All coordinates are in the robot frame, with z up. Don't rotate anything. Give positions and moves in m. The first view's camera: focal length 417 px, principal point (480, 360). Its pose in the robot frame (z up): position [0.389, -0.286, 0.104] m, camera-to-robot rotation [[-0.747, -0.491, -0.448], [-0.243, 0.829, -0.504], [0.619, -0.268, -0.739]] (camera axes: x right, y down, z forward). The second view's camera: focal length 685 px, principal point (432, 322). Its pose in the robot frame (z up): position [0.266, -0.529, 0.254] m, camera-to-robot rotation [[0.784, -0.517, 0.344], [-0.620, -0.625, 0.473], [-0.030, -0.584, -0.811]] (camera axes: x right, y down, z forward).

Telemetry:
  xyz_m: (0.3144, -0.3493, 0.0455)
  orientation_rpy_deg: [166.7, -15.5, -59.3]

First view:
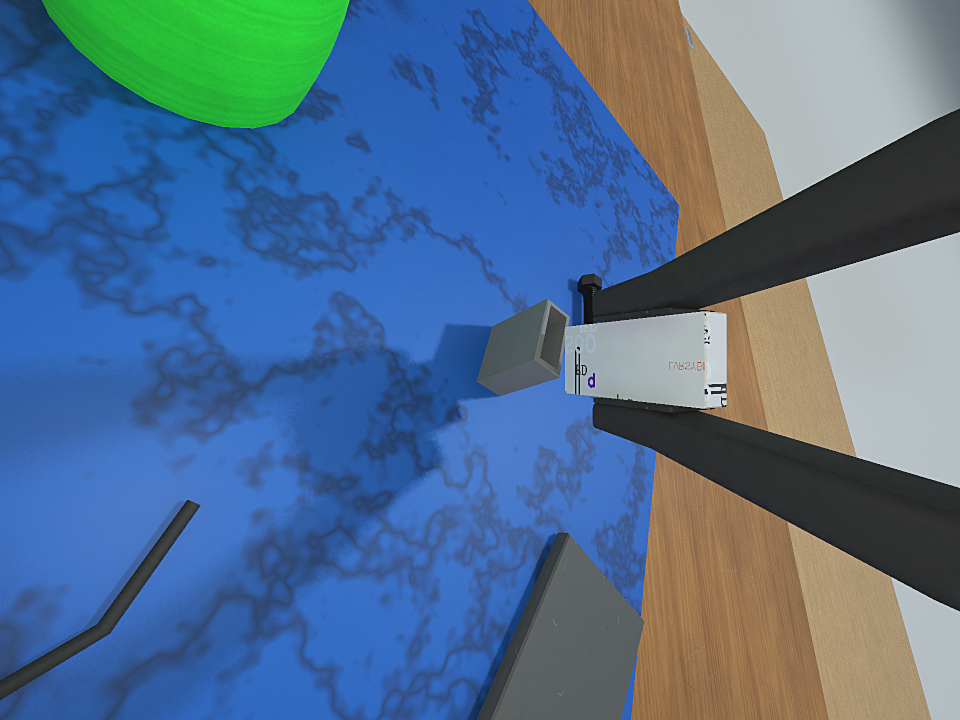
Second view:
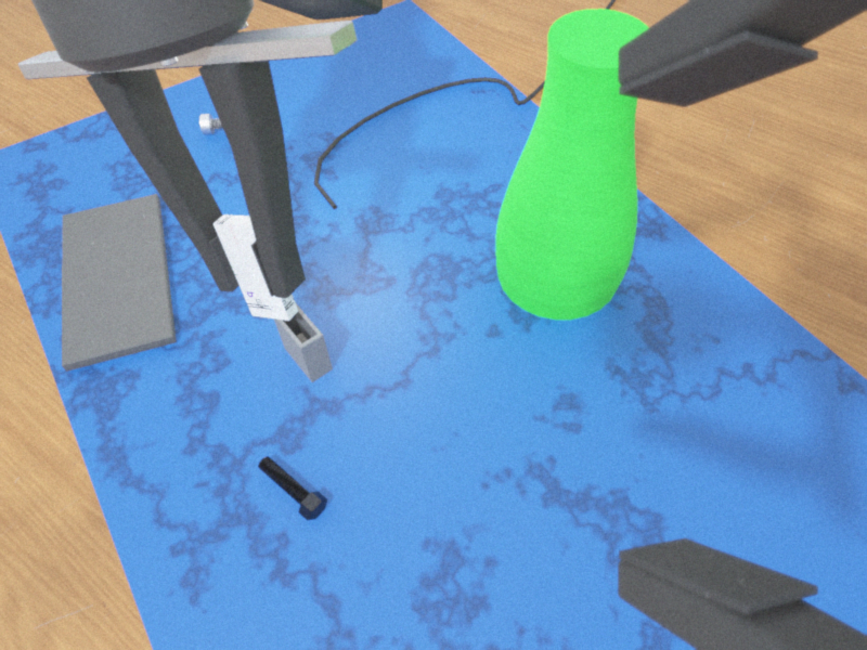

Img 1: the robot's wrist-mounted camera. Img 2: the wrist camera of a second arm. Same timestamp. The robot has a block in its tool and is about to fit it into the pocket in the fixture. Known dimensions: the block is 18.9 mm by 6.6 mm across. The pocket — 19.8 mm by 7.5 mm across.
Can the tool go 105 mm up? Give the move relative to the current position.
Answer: (0.0000, 0.0000, 0.1050)
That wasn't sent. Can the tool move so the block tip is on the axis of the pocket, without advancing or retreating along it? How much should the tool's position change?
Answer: (0.0052, -0.0068, 0.0000)
